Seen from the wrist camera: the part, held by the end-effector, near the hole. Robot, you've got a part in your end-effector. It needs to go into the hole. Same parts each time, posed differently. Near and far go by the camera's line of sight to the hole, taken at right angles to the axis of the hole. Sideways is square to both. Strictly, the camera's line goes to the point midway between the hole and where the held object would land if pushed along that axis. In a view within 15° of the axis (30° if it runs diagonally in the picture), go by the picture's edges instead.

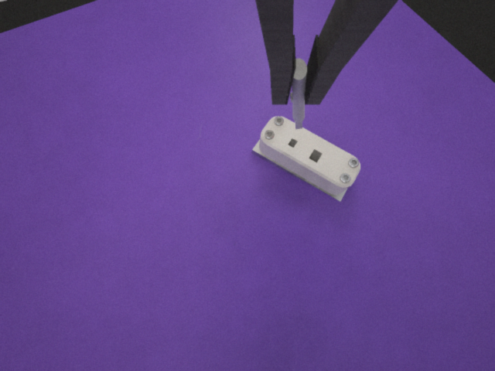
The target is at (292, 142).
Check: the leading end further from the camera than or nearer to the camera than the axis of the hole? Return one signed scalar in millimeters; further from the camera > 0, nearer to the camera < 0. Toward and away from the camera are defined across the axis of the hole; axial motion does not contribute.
-3.2

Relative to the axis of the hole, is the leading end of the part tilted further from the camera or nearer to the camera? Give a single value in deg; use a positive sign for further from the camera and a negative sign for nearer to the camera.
11

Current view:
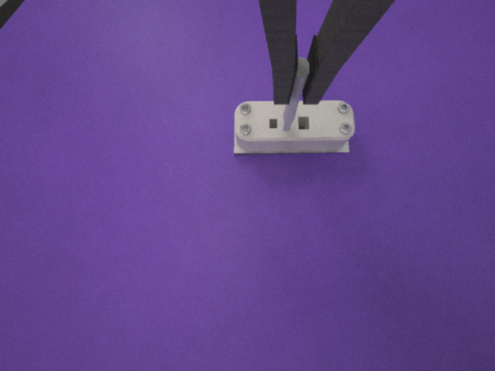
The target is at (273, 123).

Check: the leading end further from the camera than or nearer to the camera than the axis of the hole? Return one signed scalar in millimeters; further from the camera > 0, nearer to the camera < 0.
-0.7

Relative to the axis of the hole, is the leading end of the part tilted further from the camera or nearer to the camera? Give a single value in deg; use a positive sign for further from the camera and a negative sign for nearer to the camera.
0

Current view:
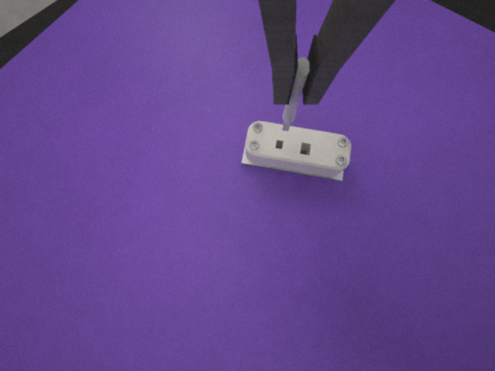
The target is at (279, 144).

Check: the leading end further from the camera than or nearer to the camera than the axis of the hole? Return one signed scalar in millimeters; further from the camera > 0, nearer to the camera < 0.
0.8

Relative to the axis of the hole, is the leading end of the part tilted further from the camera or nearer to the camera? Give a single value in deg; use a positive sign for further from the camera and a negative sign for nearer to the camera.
0

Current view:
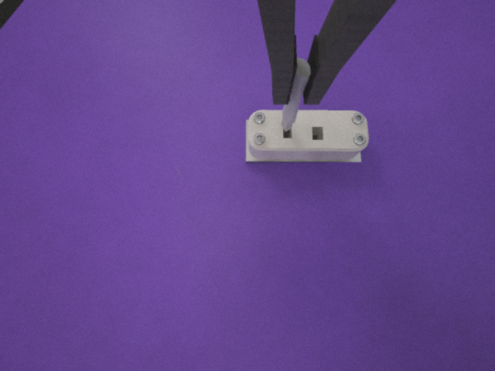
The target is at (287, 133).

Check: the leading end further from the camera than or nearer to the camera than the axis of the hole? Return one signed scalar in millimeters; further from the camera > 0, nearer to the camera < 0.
2.6

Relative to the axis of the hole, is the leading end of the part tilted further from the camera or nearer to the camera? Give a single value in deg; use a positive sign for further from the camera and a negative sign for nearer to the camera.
-1

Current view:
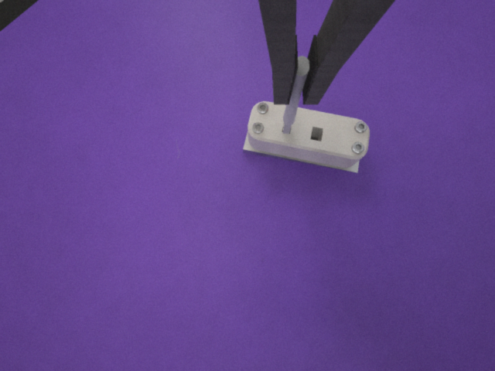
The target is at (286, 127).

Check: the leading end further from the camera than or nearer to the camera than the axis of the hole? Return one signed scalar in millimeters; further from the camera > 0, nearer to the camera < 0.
-1.3

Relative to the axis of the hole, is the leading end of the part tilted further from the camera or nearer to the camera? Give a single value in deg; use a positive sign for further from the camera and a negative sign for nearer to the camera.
-3

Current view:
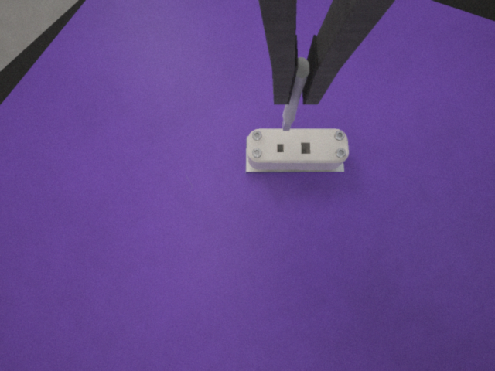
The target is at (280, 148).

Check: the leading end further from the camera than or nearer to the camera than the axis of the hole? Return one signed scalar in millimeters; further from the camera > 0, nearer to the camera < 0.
0.0

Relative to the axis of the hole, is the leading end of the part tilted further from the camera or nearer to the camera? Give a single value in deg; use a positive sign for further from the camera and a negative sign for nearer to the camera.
0
